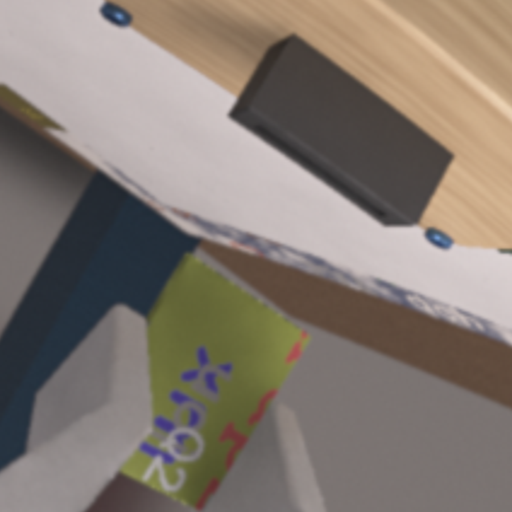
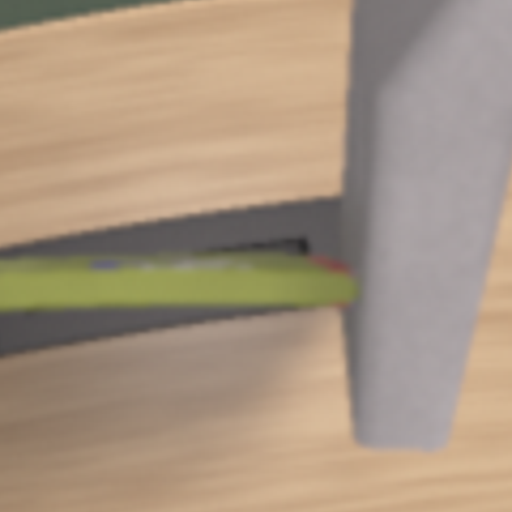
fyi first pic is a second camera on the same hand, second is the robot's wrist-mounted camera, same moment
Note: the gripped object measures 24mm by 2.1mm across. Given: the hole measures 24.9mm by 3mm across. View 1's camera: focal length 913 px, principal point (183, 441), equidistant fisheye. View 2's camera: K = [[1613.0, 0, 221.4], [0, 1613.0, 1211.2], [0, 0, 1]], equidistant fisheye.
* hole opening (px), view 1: (322, 171)
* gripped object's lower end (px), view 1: (251, 295)
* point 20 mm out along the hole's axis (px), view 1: (257, 283)
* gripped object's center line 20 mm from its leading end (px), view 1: (180, 410)
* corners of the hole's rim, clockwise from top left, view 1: (252, 126), (259, 124), (388, 215), (379, 216)
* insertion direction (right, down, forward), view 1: [0.50, -0.87, -0.04]
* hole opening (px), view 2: (166, 273)
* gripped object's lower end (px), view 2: (159, 268)
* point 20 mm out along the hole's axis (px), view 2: (159, 269)
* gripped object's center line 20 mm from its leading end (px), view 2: (147, 279)
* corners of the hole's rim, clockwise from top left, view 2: (20, 281), (307, 237), (312, 269), (26, 313)
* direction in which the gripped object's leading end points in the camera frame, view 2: [0.00, -0.58, 0.81]
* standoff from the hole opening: 22.1 mm
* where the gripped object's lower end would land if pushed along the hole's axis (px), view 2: (166, 272)
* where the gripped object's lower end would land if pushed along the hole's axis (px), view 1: (322, 171)
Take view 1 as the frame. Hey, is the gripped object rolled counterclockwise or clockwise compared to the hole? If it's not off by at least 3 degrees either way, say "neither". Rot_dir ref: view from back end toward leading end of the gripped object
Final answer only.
clockwise
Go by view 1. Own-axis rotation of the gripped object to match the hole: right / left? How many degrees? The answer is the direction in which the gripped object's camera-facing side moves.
9 degrees left
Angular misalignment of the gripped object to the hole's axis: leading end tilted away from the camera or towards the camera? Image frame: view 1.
towards
